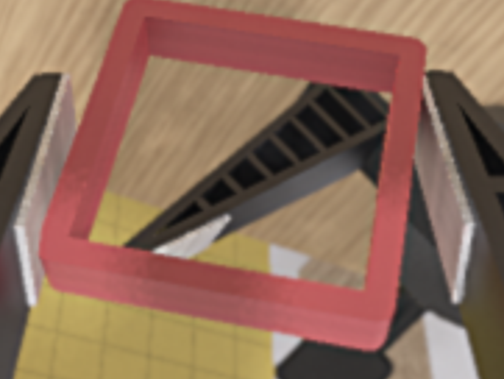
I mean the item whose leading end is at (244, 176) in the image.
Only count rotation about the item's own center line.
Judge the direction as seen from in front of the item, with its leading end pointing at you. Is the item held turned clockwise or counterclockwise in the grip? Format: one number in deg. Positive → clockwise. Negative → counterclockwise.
-11.8
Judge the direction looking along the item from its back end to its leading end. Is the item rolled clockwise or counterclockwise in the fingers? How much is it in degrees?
clockwise, 11.8°
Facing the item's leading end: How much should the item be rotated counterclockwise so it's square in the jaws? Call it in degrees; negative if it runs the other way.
-11.8
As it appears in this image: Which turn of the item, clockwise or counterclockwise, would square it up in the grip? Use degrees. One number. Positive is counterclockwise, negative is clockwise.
11.8
